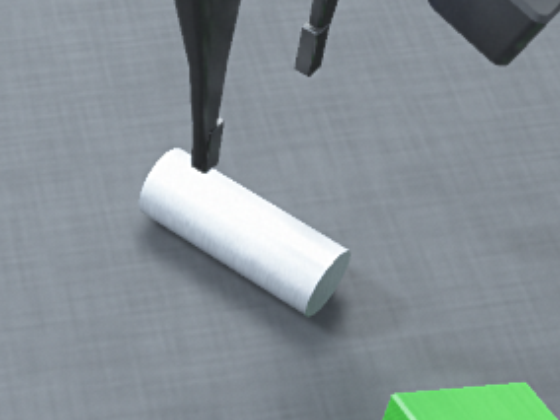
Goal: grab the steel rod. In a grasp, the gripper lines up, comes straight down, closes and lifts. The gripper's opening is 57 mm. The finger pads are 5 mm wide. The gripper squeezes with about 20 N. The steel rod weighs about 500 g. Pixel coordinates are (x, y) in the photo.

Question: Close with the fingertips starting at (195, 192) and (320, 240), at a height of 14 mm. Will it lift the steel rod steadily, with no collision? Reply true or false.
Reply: false
